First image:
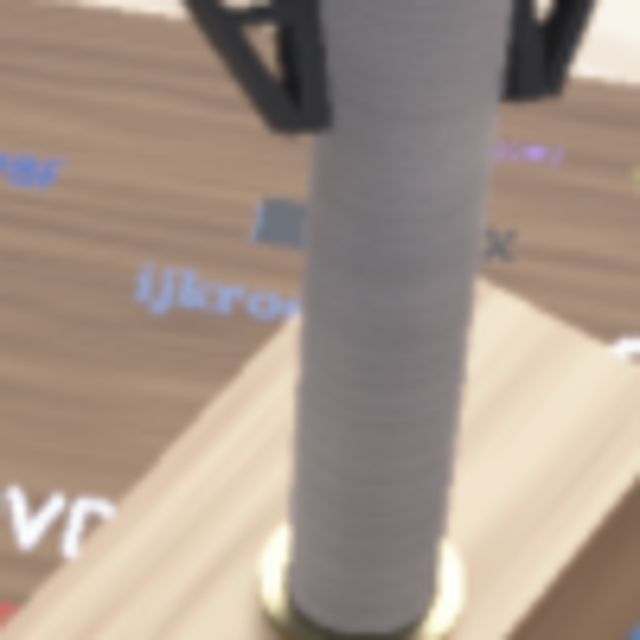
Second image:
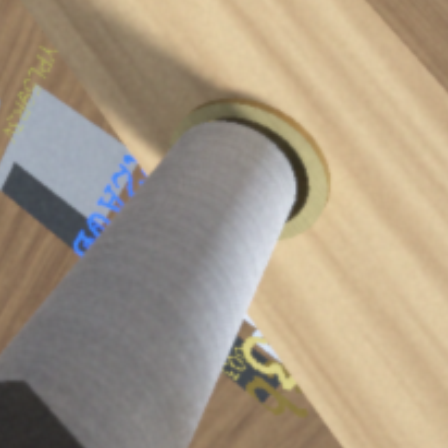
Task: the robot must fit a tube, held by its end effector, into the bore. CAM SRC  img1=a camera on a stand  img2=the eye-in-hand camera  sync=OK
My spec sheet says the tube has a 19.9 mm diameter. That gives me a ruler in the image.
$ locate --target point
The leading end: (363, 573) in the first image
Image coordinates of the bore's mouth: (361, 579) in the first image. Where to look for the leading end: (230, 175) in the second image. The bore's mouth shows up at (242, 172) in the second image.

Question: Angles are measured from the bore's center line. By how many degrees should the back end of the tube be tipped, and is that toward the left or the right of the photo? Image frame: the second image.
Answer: 2°, toward the left.
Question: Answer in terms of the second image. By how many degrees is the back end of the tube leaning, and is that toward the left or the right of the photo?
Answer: 2°, toward the right.
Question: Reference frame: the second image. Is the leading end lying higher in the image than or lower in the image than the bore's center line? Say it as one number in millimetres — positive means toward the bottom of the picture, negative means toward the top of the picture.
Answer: 0
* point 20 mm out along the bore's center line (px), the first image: (374, 481)
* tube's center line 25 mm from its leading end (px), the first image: (375, 441)
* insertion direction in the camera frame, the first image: [-0.02, 0.54, 0.84]
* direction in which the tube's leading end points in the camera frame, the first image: [0.00, 0.57, 0.82]
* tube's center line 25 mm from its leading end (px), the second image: (188, 243)
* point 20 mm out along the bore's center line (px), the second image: (206, 223)
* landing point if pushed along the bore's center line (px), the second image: (235, 168)
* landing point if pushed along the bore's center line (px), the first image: (361, 587)
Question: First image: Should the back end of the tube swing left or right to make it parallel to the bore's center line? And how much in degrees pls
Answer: 1° right
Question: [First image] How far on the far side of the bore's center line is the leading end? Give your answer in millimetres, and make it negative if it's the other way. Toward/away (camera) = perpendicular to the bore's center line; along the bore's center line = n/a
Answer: -1
